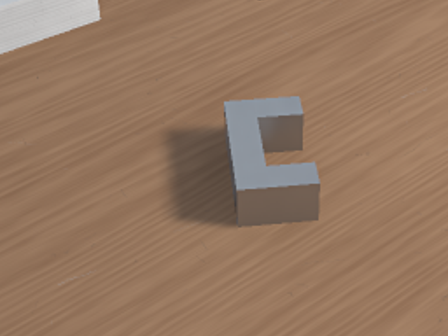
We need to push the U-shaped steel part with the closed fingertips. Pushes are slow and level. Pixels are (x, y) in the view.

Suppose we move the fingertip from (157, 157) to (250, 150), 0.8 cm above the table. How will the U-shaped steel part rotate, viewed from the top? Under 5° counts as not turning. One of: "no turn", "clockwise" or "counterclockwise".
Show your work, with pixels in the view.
In the view, it goes mostly right.
The center of mass is at (262, 159). Projected to the push's height, it's at (262, 166).
The push's line passes above the center of mass.
Pushing right, above the center of mass, turns it clockwise.
Answer: clockwise
